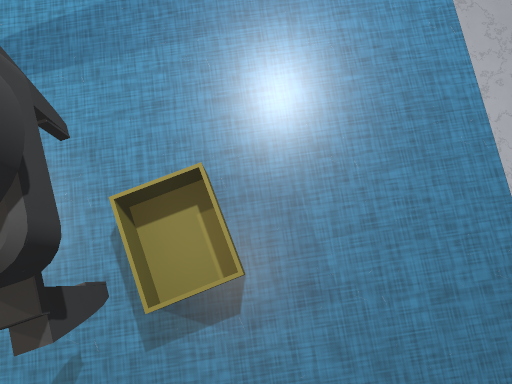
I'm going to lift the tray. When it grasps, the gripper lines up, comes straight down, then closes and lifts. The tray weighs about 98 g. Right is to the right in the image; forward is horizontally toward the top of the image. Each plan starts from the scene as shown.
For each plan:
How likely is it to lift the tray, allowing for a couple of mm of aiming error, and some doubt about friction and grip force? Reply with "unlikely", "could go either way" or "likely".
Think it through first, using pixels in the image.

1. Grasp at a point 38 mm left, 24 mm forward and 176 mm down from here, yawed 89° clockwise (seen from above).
Open fingertips: (85, 228) and (166, 200)
Their height above the table: 13 mm
Way in: clear.
The fingers overlap it by 34 mm from their tips.
Width at the pads: 3 mm
Once gripped, the pads press on it head-on.
Weight: about 98 g
Center of mass: (181, 237), 65 mm horizontally from the middle of where it's gripped
The pads can hold that.
Answer: likely

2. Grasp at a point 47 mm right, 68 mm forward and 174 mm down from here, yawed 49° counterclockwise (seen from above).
Open fingertips: (169, 159) and (245, 189)
Their height above the table: 15 mm
Way in: clear.
The fingers overlap it by 32 mm from their tips.
They meet a corner or a slope.
That's too steep for friction to hold.
Answer: unlikely

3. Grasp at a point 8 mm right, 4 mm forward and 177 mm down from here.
Open fingertips: (157, 194) and (180, 274)
Their height above the table: 13 mm
Way in: a finger hits the tray at (144, 186).
Answer: unlikely
